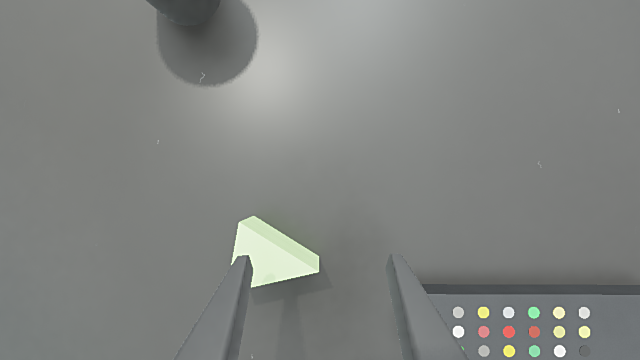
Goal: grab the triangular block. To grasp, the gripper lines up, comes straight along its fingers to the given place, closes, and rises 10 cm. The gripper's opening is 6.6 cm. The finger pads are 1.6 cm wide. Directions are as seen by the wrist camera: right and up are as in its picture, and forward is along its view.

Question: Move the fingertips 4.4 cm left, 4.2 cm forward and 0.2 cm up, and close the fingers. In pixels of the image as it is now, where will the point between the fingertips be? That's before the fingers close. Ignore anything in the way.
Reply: [249, 239]

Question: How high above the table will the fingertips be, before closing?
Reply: 1.9 cm

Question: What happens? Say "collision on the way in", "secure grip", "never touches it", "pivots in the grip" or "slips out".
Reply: collision on the way in

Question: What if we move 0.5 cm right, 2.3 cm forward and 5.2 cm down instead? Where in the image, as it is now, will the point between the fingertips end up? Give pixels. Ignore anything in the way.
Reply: [327, 340]

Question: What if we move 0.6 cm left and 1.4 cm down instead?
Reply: [307, 290]
